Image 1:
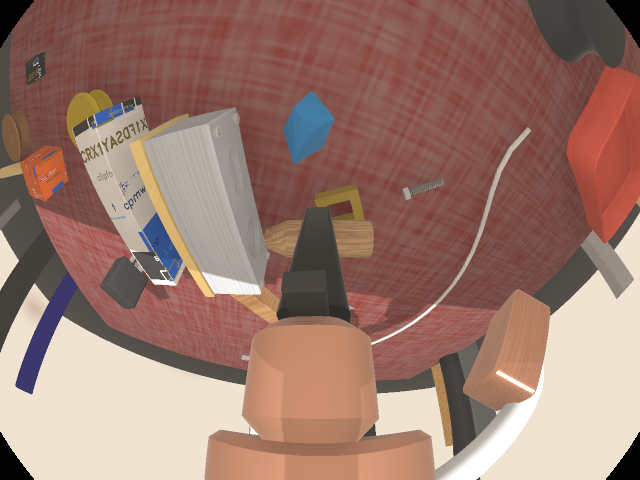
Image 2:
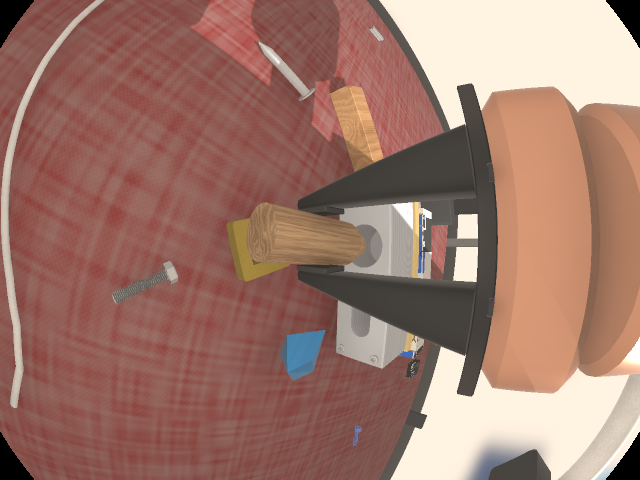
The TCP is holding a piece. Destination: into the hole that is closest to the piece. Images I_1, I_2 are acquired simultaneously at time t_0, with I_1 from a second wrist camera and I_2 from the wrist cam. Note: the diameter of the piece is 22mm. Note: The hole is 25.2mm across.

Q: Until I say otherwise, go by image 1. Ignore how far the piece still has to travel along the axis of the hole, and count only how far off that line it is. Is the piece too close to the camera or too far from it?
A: Too close

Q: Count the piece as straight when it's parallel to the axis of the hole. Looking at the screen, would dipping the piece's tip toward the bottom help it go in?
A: Yes

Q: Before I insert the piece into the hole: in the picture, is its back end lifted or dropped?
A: Dropped

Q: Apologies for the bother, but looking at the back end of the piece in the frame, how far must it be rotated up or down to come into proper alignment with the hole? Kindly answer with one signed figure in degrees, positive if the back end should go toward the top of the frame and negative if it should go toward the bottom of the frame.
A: +2°

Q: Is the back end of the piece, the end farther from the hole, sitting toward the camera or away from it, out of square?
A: Away from it

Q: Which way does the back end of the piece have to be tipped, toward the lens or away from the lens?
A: Toward the lens

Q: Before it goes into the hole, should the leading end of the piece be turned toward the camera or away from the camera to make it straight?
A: away

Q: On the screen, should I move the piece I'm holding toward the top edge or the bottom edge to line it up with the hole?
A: top
